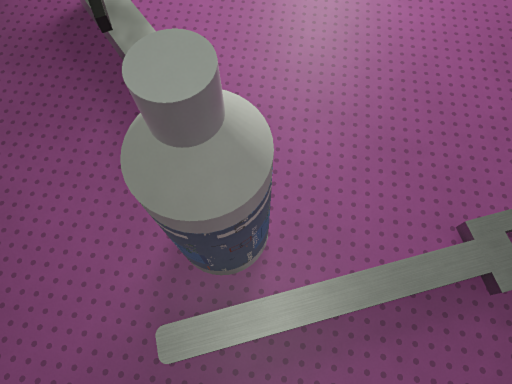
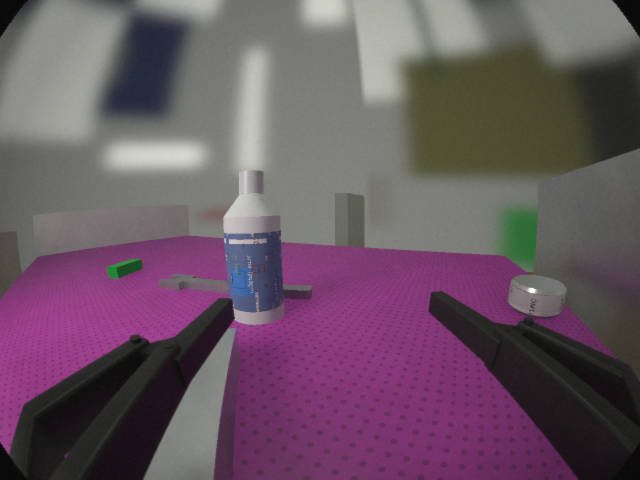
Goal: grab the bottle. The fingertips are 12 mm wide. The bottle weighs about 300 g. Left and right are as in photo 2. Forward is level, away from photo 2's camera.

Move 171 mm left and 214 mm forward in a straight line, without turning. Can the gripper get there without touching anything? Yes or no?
No
